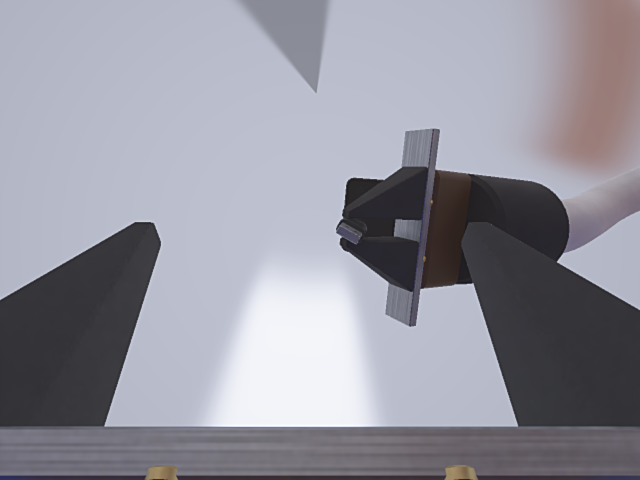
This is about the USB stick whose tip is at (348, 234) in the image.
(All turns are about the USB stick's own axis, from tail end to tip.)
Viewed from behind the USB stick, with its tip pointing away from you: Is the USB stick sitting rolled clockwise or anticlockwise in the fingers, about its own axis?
Anticlockwise
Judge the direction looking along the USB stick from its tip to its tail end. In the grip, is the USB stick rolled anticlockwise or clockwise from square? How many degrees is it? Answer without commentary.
24 degrees clockwise
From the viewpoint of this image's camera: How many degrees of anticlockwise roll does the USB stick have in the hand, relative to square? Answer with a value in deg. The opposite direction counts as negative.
-24
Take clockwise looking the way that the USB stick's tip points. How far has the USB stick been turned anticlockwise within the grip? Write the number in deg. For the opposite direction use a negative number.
24
